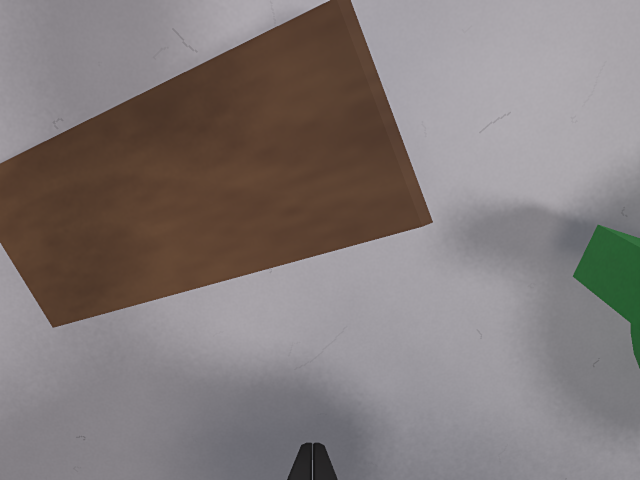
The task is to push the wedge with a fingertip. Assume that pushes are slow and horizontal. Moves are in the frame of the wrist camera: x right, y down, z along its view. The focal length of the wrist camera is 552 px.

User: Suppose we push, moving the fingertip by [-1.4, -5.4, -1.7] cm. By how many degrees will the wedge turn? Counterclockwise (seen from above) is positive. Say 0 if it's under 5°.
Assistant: 0
